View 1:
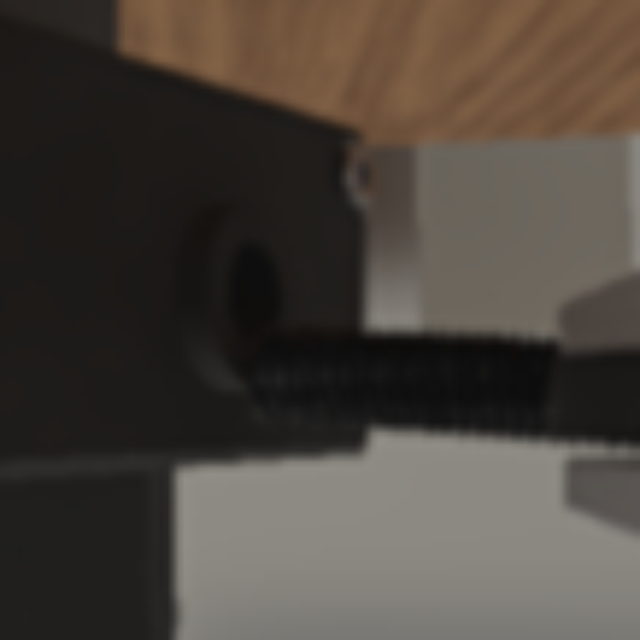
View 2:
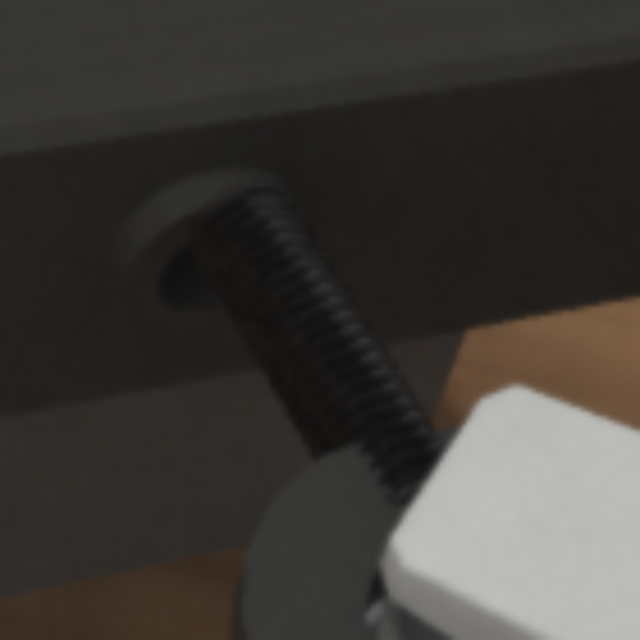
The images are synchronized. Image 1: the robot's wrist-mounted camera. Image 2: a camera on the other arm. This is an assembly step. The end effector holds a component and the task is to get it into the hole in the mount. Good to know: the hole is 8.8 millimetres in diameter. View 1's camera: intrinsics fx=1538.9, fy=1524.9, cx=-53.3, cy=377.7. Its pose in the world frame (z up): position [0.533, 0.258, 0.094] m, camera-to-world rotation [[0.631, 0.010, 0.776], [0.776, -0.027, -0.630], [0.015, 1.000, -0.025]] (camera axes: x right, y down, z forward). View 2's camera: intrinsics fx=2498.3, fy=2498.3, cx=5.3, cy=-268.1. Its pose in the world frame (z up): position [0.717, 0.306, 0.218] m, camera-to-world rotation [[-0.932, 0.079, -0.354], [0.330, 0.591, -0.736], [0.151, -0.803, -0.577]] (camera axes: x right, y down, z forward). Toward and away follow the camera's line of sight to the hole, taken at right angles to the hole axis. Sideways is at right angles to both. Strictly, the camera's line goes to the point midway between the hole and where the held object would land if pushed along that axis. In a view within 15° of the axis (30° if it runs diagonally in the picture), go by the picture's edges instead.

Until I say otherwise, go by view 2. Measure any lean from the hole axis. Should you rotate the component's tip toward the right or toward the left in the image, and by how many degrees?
Toward the right, 2°

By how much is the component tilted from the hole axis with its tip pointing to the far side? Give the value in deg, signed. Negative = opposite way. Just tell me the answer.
4

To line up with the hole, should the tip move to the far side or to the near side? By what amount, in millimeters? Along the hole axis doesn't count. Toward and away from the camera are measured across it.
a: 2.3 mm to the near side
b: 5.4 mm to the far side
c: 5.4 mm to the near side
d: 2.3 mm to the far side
b

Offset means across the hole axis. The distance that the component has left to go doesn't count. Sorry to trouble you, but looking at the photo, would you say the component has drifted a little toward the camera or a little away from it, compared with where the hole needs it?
toward
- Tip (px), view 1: (268, 372)
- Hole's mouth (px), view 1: (255, 294)
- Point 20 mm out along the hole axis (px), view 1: (510, 277)
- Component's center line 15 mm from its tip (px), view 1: (457, 384)
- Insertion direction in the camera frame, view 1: [-0.78, 0.03, 0.63]
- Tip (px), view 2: (239, 220)
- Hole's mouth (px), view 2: (214, 270)
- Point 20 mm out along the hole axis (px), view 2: (332, 495)
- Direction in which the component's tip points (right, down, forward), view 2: [-0.34, -0.52, 0.78]
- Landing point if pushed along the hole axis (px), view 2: (233, 210)
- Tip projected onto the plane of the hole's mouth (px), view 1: (256, 373)
